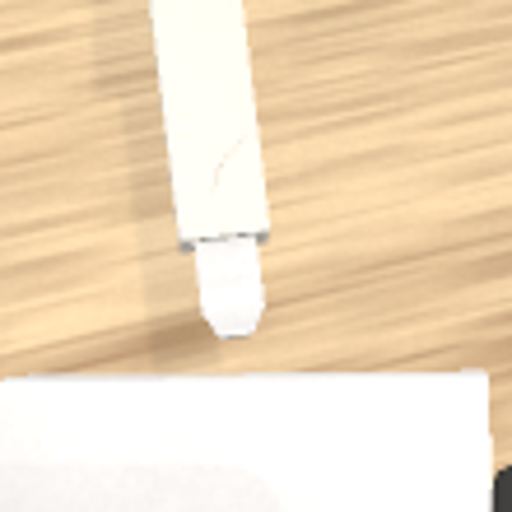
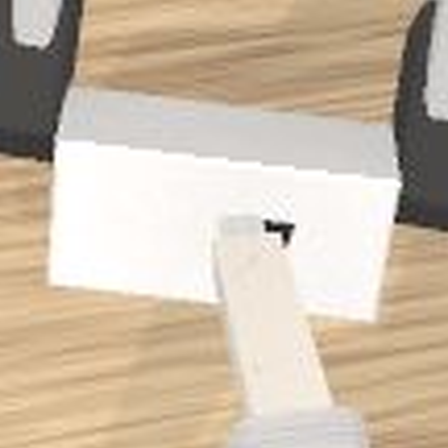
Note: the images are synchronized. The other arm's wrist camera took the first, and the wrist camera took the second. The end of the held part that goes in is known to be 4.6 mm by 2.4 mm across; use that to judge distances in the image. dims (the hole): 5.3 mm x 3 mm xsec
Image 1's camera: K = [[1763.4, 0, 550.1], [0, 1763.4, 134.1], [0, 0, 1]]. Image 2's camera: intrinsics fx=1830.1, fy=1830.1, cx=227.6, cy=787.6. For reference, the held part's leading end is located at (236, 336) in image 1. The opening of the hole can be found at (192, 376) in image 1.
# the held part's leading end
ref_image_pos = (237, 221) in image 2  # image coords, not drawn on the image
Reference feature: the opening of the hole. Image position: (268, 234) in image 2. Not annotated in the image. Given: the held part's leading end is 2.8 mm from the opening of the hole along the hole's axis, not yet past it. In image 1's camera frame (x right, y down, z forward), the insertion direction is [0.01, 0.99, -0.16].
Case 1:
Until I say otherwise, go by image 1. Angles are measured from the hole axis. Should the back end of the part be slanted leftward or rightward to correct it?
It should be slanted rightward.
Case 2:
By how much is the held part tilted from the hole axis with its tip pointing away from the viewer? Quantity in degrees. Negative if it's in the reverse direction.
-6
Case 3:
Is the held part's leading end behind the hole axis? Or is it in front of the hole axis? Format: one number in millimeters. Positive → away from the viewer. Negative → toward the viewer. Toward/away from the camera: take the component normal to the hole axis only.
-3
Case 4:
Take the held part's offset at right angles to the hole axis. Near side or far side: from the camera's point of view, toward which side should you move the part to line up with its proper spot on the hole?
Far side
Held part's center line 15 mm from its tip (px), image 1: (212, 142)
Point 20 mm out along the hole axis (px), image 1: (198, 113)
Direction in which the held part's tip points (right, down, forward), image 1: [0.16, 0.96, -0.23]
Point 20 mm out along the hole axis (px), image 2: (269, 322)
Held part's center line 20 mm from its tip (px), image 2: (265, 327)
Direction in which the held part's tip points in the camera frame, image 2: [-0.13, -0.71, 0.69]
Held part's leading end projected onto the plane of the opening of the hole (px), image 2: (237, 209)
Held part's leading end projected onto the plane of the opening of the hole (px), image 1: (235, 375)
